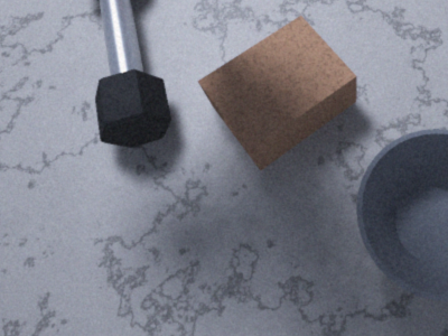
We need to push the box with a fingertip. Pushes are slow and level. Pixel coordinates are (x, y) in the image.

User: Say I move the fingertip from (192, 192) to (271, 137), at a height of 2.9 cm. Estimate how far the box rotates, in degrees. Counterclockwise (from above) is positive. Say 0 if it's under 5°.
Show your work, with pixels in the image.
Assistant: In the image, it goes mostly right.
The center of mass is at (281, 91). Projected to the push's height, it's at (279, 87).
The push's line passes below the center of mass.
Pushing right, below the center of mass, turns it counterclockwise.
Answer: 13
